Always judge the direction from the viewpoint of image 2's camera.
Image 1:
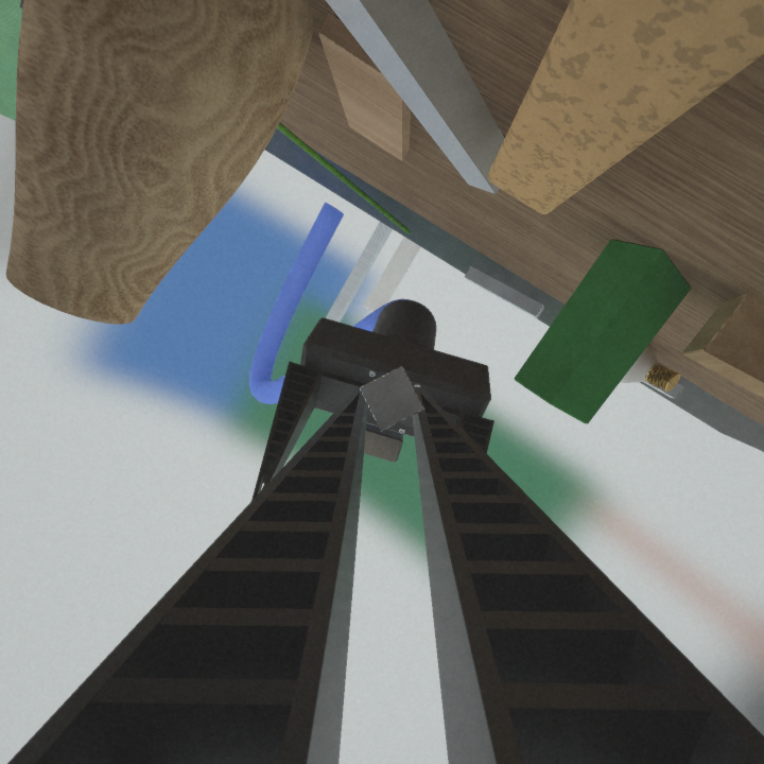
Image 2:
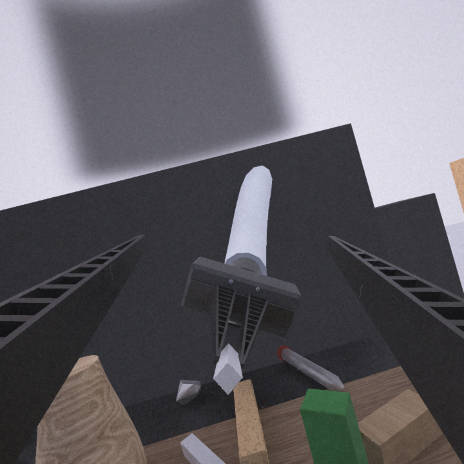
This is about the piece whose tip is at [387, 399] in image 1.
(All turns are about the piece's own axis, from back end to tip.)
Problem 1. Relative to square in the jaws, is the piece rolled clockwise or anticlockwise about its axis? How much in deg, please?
27 deg clockwise
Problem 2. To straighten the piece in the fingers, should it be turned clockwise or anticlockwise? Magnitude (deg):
27 deg anticlockwise
